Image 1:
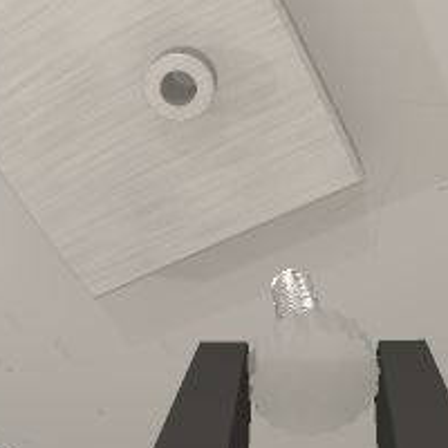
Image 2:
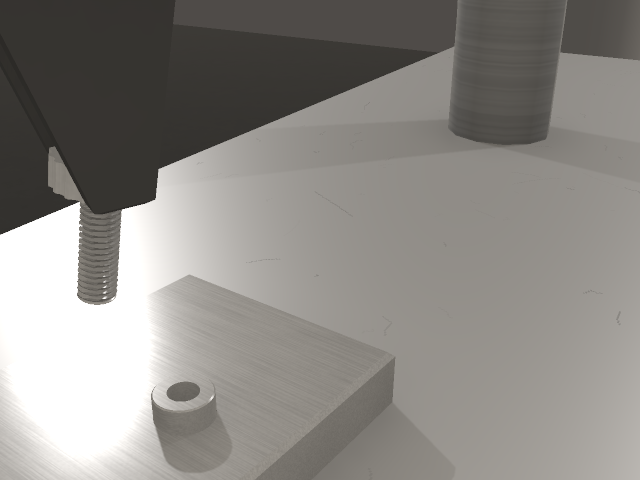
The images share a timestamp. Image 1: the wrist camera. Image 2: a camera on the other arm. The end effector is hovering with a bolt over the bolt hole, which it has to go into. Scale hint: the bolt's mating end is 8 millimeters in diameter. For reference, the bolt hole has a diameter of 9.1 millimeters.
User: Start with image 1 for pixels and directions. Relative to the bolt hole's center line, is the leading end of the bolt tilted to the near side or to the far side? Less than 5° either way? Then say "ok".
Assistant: far side
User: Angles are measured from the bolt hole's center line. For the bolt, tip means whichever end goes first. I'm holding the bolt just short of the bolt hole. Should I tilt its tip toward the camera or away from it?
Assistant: Toward the camera.
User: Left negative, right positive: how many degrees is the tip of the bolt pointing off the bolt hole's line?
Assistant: -3.4°
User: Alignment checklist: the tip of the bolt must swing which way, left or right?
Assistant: right
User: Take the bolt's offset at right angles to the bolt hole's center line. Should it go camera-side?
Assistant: Yes.
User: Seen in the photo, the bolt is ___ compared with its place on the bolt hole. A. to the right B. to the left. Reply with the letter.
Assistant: A
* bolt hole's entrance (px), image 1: (178, 88)
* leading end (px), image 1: (292, 287)
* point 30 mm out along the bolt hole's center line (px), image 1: (155, 133)
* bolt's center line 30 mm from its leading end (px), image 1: (315, 384)
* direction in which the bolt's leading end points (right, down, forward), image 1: [-0.11, -0.41, 0.91]
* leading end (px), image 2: (96, 295)
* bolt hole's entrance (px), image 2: (183, 391)
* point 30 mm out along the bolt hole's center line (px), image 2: (175, 295)
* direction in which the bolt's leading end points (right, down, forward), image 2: [-0.17, 0.89, 0.42]
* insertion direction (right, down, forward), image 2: [-0.01, 0.91, 0.42]
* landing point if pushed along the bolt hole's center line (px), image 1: (287, 174)
